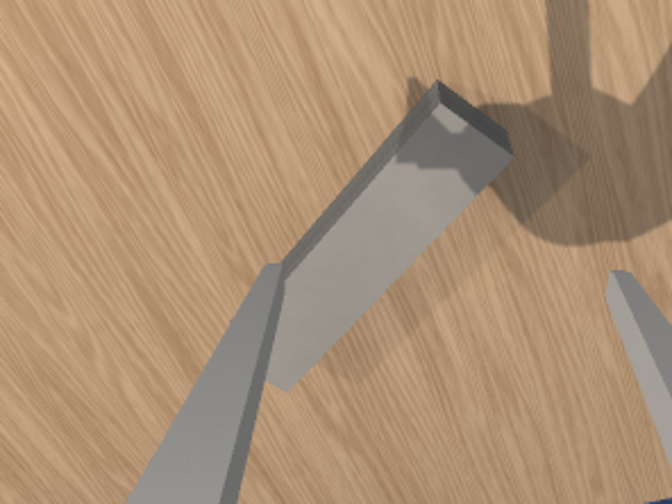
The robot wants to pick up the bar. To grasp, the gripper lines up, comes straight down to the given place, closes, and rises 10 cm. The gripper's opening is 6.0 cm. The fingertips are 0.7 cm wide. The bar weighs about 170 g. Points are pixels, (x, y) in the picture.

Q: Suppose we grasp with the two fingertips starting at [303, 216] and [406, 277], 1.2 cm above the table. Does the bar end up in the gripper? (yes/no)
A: yes
